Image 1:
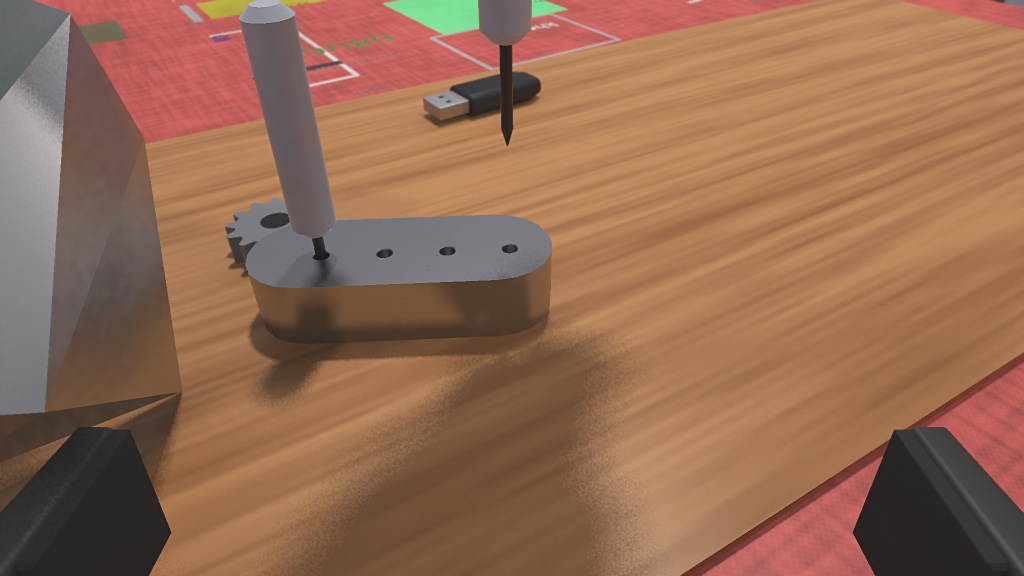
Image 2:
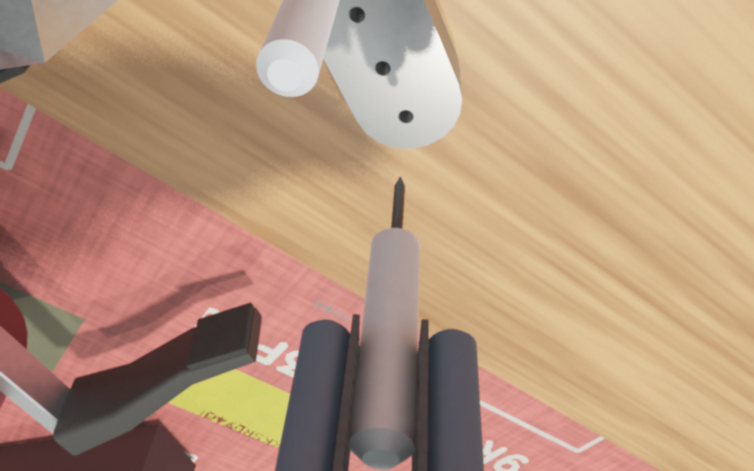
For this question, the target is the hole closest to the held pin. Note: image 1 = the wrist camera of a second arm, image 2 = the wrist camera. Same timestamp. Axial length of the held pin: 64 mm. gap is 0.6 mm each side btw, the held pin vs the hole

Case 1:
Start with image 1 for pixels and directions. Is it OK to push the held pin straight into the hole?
Yes. It's lined up and straight, so guide it straight in.
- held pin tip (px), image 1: [507, 145]
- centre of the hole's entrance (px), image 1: [509, 248]
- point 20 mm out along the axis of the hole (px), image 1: [508, 163]
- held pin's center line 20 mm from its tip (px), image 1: [505, 38]
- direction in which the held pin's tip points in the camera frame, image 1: [0.01, 0.79, 0.61]
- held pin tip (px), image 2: [400, 176]
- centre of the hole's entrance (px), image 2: [405, 116]
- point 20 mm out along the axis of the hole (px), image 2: [402, 166]
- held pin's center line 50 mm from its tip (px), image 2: [386, 372]
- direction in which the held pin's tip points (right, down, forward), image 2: [0.07, -0.65, 0.76]
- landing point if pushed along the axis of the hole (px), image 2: [404, 116]
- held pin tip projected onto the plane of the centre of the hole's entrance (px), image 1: [509, 249]
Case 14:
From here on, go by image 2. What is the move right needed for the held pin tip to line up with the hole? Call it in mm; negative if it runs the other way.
0.3
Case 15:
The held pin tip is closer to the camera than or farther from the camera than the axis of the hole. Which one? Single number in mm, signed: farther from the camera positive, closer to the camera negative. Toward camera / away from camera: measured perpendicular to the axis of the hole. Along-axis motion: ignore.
0.0
